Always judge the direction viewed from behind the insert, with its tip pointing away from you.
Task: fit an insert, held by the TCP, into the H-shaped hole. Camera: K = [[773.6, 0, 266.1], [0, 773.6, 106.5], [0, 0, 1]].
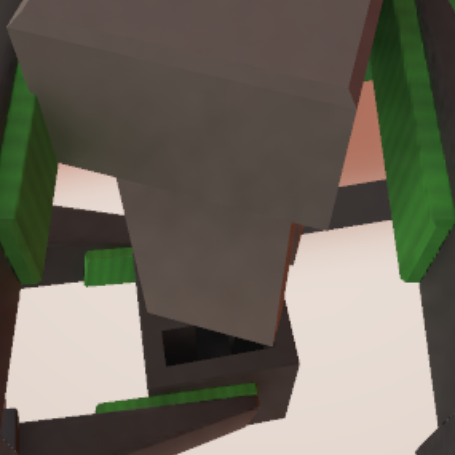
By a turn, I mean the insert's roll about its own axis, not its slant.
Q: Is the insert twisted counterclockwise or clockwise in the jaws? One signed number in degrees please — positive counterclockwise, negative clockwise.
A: -16.4
